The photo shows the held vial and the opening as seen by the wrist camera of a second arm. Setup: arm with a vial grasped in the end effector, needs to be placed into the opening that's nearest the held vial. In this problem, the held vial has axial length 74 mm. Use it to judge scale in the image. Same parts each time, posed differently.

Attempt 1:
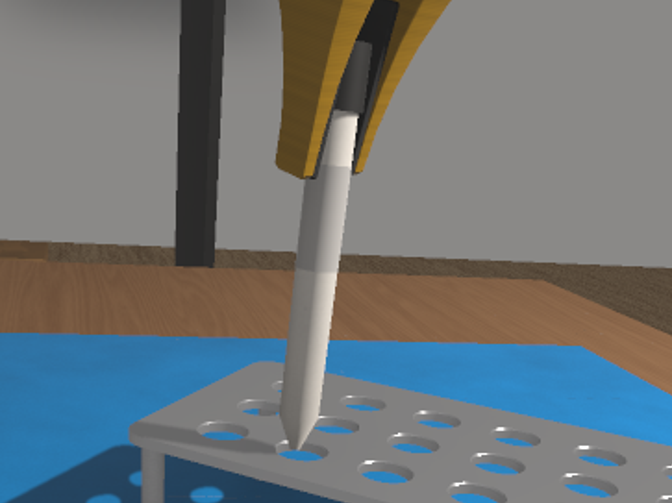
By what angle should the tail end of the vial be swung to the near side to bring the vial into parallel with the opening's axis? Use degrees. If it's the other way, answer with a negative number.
2

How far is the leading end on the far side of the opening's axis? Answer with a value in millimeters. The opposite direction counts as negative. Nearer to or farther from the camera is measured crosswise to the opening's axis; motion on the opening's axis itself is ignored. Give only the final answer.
-2.1

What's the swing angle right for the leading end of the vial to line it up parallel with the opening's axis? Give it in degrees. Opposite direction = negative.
1

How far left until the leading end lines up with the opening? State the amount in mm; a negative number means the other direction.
-1.4
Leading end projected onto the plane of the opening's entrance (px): (294, 453)

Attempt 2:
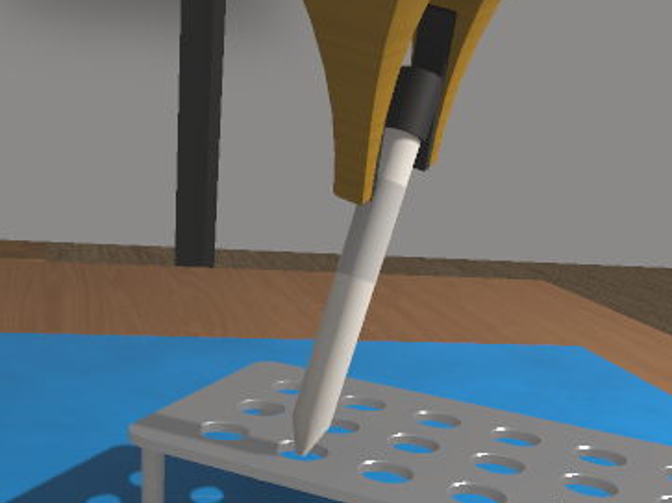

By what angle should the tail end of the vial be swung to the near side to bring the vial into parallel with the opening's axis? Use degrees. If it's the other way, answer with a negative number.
13

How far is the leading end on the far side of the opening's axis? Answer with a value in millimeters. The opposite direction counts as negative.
-3.5

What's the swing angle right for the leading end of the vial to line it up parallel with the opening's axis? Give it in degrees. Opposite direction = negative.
12

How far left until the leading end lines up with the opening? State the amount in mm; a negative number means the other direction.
-0.1
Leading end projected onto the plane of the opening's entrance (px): (300, 456)

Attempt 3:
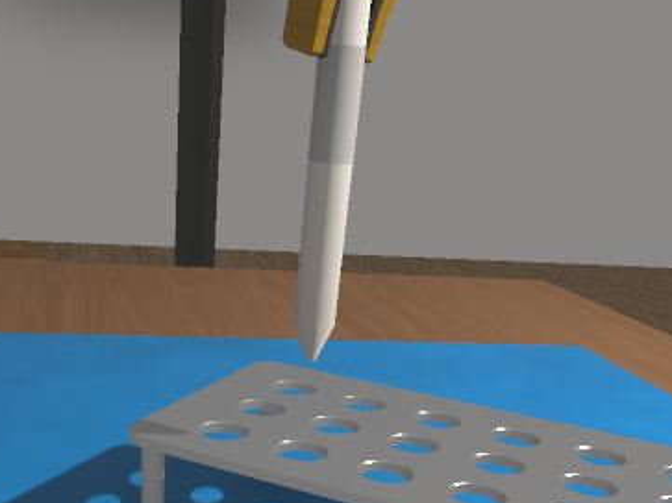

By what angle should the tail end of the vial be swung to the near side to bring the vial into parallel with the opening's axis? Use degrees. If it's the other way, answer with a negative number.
0

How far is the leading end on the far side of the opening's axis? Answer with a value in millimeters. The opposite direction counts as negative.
0.0

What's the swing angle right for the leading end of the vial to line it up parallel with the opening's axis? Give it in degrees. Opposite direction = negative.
0

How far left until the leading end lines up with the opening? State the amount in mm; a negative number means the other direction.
0.0
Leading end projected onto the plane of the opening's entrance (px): (301, 450)

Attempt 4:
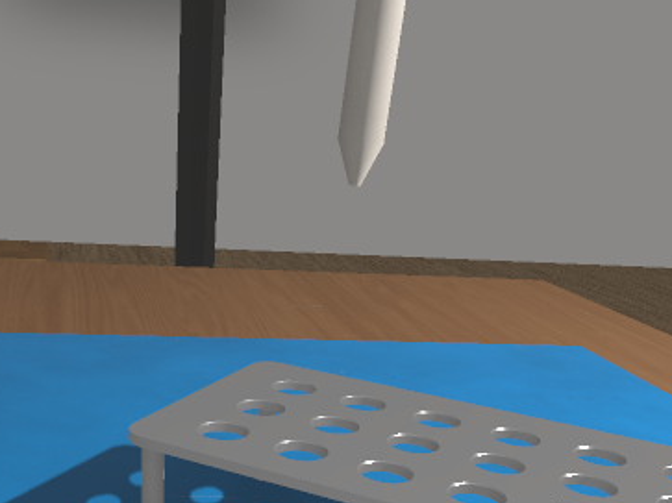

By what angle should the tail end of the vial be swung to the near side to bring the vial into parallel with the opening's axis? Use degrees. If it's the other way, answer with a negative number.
2

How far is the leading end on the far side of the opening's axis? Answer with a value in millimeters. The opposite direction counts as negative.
-3.3

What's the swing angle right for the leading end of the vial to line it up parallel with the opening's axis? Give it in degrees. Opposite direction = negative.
2

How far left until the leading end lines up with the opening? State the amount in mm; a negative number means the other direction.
4.8
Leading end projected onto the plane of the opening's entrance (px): (323, 458)

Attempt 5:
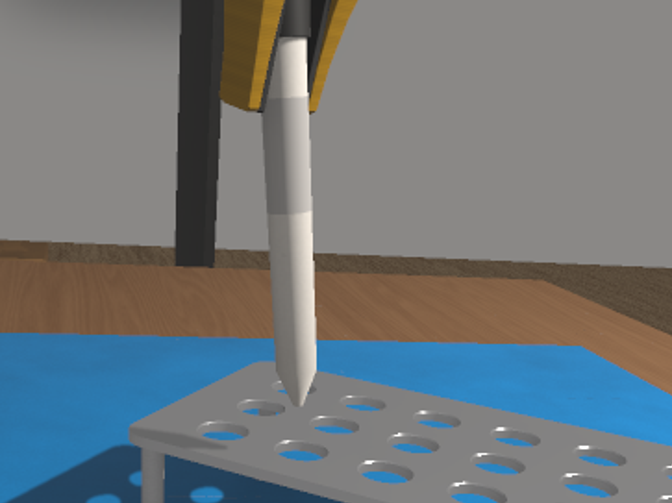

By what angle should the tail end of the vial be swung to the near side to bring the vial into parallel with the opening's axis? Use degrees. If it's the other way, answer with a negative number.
0

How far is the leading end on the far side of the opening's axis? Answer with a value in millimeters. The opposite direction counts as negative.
-4.5

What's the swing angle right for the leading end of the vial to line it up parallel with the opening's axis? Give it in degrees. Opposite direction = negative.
-8

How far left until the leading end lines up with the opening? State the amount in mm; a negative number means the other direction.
-1.6
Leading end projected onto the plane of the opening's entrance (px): (292, 457)
